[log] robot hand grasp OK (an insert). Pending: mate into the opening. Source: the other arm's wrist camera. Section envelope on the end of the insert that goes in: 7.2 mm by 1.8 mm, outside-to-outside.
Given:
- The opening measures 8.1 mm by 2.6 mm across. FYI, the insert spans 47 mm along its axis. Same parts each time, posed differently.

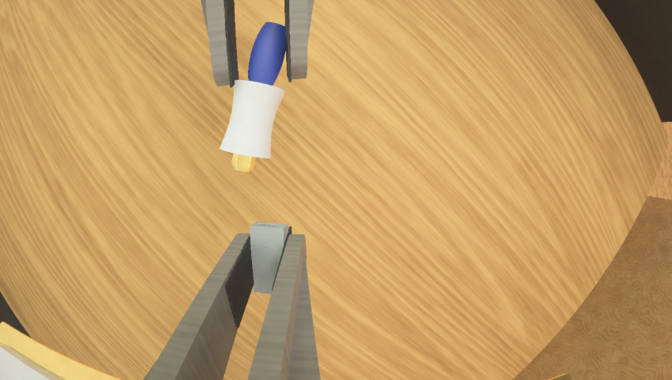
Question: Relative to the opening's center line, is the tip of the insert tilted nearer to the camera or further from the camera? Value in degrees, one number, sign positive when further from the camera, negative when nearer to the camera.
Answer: 4
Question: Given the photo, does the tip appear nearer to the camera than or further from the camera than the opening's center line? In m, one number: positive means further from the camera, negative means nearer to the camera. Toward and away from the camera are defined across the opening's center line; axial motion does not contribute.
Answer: -0.0015
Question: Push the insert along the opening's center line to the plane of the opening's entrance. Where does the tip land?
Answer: [243, 226]
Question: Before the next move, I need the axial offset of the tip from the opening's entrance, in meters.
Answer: 0.0178

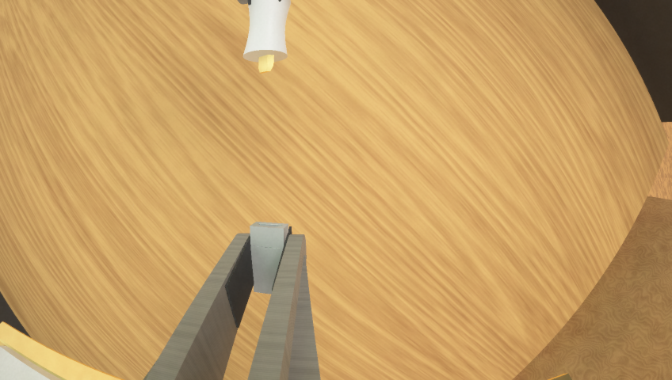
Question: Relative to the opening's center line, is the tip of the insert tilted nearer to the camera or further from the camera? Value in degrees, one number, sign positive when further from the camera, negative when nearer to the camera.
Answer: 0
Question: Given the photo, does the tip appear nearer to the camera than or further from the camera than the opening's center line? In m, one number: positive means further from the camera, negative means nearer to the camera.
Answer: 0.0066
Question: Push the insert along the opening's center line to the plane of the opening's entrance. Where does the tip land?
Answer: [262, 220]
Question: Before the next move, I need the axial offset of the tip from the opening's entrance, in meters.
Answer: 0.0508

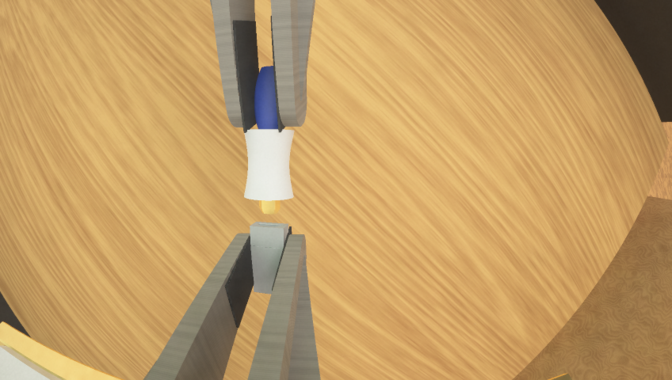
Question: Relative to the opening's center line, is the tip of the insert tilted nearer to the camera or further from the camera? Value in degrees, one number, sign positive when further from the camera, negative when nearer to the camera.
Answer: 0
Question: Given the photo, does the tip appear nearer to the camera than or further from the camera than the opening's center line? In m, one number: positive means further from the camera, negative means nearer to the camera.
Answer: 0.0000
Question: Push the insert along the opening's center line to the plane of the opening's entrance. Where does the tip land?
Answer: [269, 224]
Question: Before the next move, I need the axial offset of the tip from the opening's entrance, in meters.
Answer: 0.0038

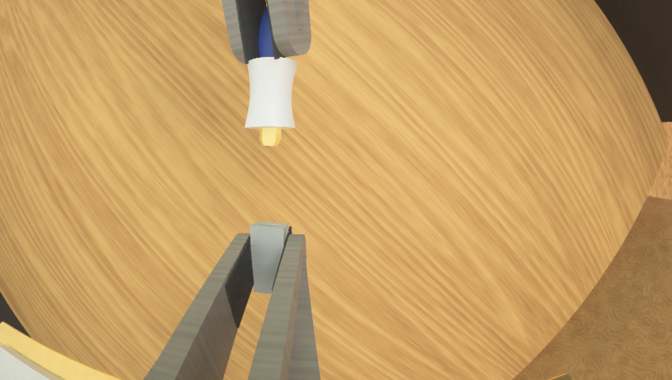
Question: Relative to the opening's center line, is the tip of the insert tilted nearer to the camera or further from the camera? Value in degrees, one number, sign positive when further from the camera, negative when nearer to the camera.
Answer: 0
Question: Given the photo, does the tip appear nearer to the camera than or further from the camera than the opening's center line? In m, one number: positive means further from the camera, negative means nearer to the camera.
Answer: -0.0001
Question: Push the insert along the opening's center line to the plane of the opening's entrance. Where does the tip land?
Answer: [269, 225]
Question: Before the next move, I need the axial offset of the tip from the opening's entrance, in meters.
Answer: 0.0256
